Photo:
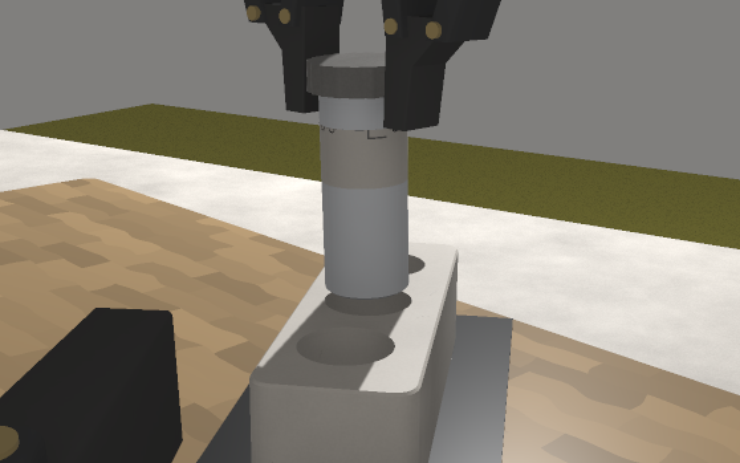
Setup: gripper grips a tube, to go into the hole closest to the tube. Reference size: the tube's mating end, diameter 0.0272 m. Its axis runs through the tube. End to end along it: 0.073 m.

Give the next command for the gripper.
It's lined up and straight, so slide it straight in.
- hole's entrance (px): [368, 300]
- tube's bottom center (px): [367, 286]
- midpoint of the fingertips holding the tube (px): [359, 117]
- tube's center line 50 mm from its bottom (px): [363, 135]
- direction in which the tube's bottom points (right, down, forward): [0.01, 0.96, 0.28]
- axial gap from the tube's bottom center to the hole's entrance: 5 mm
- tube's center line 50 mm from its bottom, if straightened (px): [368, 134]
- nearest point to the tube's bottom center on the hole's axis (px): [368, 286]
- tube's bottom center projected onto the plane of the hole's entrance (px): [367, 299]
